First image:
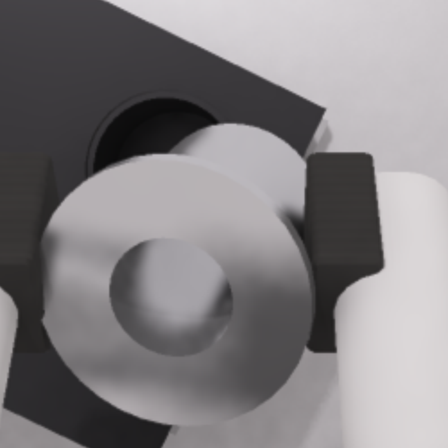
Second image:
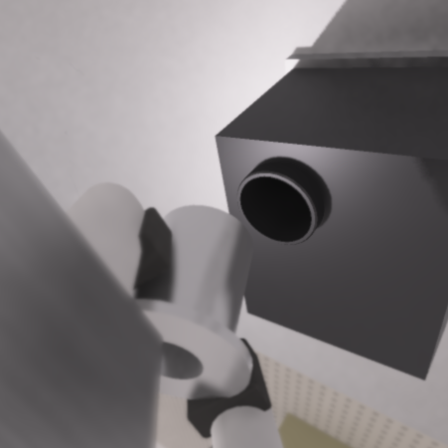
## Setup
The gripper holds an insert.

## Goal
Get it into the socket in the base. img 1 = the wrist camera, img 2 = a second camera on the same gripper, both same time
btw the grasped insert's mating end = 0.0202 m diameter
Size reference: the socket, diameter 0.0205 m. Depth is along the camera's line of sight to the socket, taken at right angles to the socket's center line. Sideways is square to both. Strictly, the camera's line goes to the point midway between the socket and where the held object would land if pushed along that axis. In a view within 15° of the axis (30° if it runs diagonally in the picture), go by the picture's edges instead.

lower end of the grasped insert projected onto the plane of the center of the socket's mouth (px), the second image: [270, 171]
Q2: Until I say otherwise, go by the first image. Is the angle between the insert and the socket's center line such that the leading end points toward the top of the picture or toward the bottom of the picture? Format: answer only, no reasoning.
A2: up
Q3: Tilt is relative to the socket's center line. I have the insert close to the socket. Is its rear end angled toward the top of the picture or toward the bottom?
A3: Bottom
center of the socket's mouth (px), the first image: [165, 169]
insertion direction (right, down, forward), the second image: [0.59, -0.64, 0.50]
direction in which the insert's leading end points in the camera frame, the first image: [0.21, -0.34, 0.92]
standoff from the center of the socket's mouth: 28.6 mm
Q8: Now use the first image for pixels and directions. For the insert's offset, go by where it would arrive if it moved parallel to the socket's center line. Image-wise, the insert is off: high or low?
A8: Low
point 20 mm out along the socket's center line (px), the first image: [153, 166]
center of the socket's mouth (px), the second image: [274, 210]
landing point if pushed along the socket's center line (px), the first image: [238, 205]
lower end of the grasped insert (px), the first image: [236, 207]
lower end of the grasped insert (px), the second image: [204, 243]
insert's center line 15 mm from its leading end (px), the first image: [204, 251]
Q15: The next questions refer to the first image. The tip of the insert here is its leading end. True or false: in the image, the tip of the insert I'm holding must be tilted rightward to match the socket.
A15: False
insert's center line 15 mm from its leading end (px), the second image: [186, 299]
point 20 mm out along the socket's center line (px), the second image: [233, 258]
